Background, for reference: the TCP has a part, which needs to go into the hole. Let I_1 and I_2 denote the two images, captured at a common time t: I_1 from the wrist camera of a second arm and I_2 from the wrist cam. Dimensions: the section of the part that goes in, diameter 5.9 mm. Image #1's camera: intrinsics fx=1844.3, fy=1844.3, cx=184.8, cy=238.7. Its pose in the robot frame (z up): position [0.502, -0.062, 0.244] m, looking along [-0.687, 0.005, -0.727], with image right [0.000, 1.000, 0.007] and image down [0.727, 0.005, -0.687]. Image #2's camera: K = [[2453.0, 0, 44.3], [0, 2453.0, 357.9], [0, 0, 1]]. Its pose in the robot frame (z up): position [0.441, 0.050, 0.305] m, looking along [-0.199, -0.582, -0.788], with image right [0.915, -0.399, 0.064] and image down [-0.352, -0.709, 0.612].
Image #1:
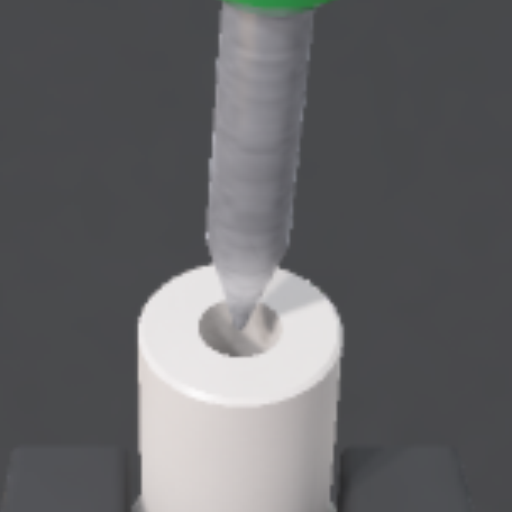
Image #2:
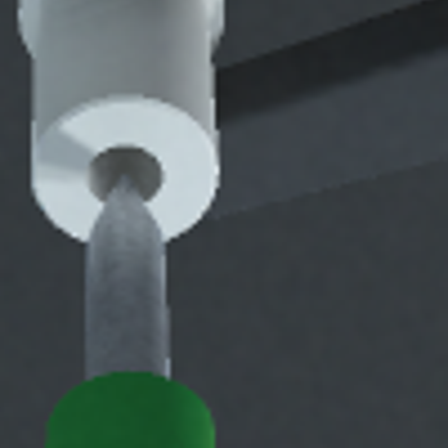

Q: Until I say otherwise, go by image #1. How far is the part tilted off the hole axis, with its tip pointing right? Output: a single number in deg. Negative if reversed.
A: -2

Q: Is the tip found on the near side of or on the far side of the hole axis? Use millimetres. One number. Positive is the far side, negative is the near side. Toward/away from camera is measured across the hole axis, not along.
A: 0.0
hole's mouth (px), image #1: [240, 327]
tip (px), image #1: [239, 325]
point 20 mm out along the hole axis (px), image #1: [246, 114]
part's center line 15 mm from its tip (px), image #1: [253, 172]
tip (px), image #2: [124, 178]
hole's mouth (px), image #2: [124, 177]
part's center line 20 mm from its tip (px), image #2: [127, 326]
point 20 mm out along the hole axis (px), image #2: [127, 334]
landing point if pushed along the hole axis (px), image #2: [124, 177]
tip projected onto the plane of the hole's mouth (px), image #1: [239, 327]
